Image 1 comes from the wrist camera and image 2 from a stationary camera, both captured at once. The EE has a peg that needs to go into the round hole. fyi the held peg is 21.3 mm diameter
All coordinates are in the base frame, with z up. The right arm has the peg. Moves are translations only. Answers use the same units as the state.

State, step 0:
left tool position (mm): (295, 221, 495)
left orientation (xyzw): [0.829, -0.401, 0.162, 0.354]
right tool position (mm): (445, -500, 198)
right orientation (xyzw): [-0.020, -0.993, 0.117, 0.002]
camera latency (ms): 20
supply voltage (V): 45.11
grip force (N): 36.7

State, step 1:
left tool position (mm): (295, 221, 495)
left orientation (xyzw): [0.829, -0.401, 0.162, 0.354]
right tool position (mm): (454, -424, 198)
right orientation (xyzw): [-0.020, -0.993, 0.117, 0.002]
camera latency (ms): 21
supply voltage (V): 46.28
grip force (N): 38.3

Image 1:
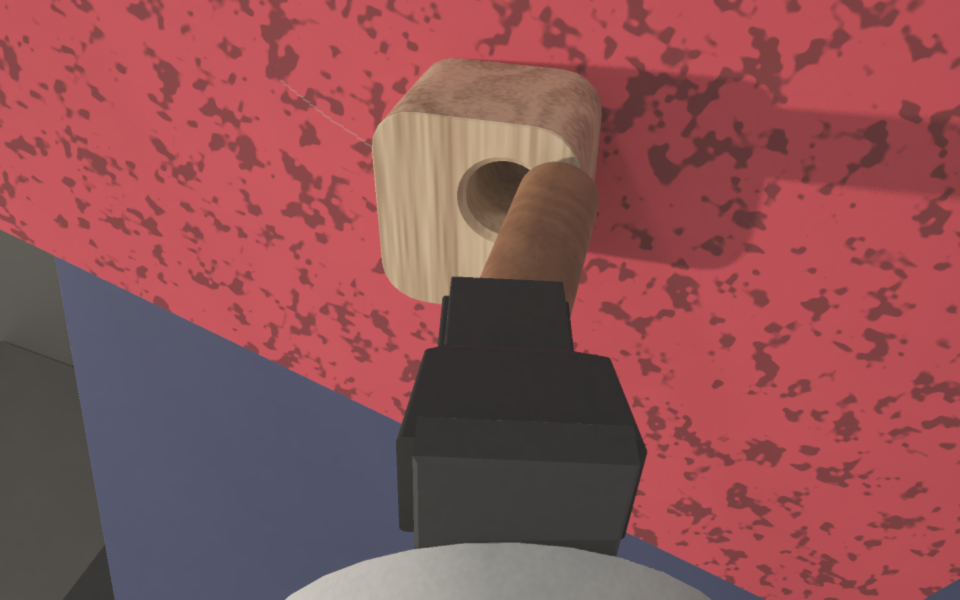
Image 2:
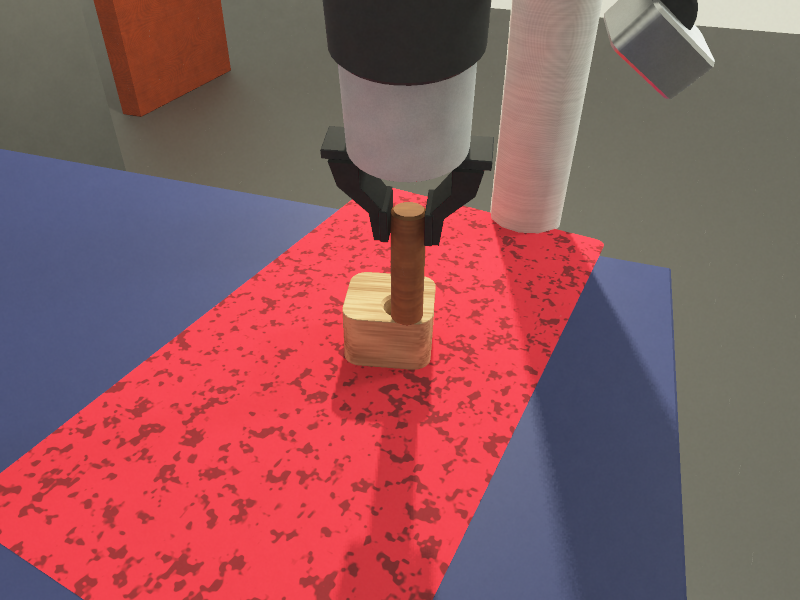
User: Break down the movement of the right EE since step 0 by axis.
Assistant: (9, 76, 0)
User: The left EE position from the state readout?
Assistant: (295, 221, 495)
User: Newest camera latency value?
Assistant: 21 ms
